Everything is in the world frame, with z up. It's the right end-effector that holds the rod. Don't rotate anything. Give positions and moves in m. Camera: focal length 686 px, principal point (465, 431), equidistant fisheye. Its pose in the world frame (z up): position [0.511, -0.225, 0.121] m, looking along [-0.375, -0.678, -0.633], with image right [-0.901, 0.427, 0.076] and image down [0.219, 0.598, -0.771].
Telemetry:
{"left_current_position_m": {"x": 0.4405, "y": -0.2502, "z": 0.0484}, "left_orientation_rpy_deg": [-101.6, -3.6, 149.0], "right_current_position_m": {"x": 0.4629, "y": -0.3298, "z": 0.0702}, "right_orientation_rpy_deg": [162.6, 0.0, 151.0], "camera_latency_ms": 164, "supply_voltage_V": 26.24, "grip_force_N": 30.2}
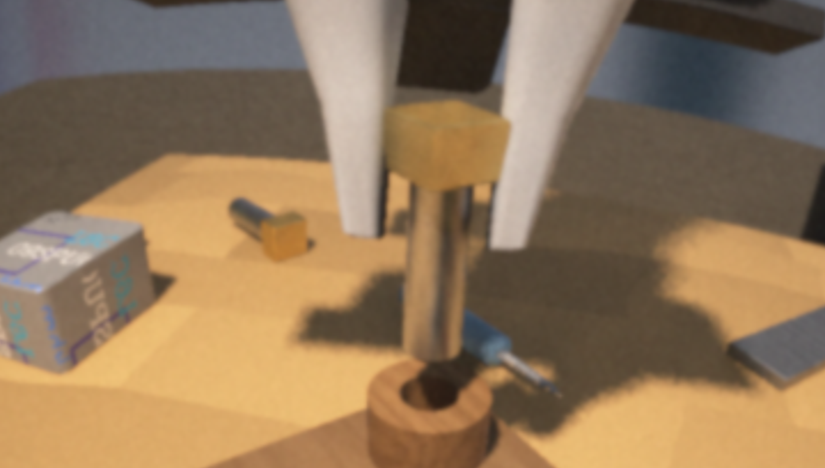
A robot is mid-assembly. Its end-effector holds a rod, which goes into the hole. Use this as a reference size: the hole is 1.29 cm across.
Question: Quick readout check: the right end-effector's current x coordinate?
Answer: 0.4629 m

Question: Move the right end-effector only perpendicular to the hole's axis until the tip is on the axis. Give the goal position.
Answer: {"x": 0.4629, "y": -0.3297, "z": 0.0702}

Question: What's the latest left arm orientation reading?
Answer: [-101.6, -3.6, 149.0]
